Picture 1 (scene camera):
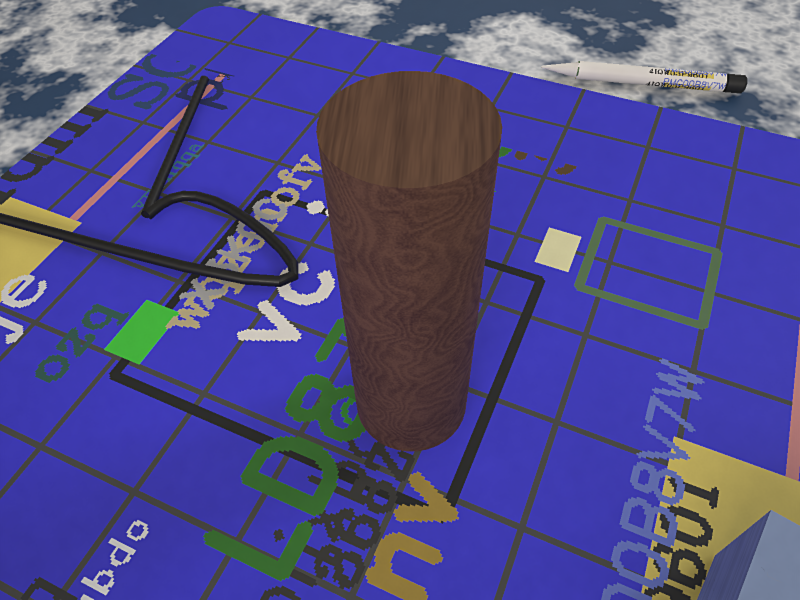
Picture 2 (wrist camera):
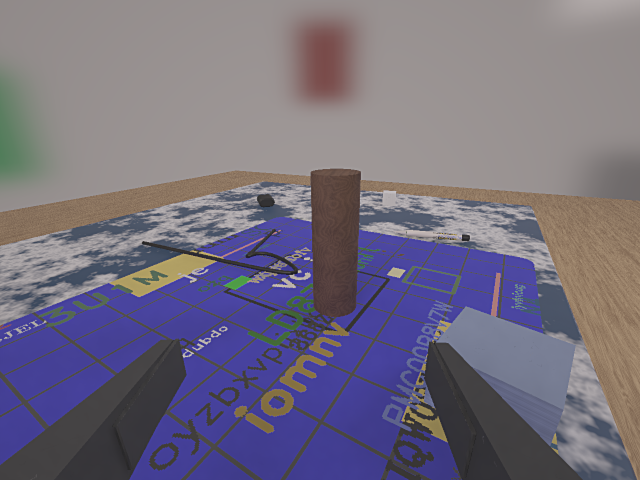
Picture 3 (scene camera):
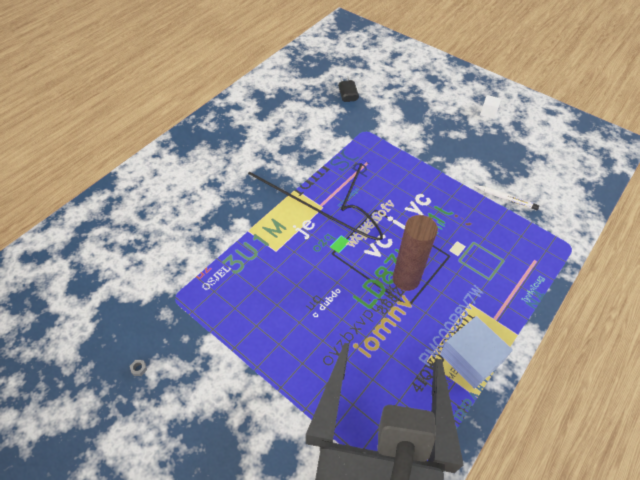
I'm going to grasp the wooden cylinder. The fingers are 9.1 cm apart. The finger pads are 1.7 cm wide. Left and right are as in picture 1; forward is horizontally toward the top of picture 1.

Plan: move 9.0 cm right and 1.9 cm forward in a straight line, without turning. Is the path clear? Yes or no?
Yes
